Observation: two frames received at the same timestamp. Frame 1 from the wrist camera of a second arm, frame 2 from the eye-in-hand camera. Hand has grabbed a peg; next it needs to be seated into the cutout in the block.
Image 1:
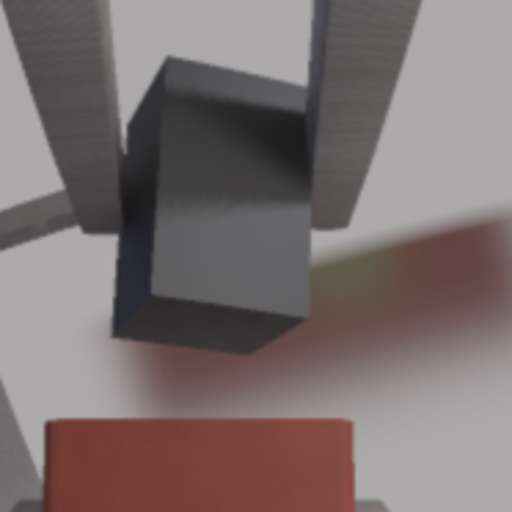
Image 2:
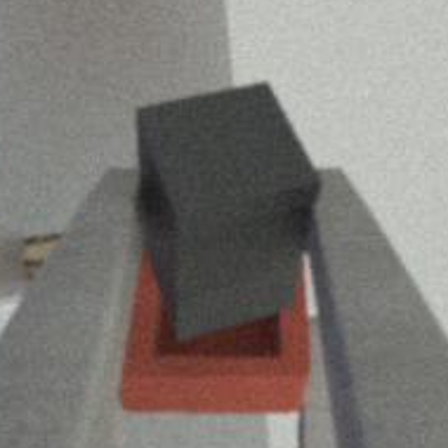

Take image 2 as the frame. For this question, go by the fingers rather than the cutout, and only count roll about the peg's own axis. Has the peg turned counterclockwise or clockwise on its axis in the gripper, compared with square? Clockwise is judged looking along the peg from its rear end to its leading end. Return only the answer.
Counterclockwise

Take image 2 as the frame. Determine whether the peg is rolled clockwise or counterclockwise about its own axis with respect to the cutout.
Counterclockwise

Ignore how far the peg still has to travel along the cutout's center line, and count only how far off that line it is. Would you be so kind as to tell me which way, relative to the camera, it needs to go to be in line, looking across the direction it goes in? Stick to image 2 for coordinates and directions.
Away from the camera

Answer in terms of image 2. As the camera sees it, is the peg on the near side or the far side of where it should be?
the near side

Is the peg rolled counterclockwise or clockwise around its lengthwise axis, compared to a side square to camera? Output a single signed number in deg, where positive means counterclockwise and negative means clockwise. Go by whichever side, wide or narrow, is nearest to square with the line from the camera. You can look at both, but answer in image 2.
22.9

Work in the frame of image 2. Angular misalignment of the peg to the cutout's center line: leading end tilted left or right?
Left

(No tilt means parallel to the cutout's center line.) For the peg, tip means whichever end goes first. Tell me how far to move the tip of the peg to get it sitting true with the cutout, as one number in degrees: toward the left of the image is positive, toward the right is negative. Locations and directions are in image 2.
-2.4°

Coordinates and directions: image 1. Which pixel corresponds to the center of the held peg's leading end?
[204, 328]

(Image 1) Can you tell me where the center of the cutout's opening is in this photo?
[206, 440]

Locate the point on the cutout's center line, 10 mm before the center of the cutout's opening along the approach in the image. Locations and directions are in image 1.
[206, 383]

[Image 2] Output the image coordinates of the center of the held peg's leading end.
[215, 274]

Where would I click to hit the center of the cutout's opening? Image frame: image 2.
[216, 300]

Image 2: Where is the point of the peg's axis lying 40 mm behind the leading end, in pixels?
[224, 157]

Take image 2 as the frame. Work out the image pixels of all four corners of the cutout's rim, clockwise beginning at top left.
[157, 248], [275, 249], [279, 355], [151, 354]

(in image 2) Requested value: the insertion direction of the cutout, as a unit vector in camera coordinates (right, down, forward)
[-0.02, 0.60, 0.80]

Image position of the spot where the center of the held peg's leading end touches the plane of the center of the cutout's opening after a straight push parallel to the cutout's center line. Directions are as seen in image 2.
[215, 315]

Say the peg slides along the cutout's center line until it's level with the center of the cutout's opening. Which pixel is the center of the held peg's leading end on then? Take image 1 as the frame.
[204, 436]
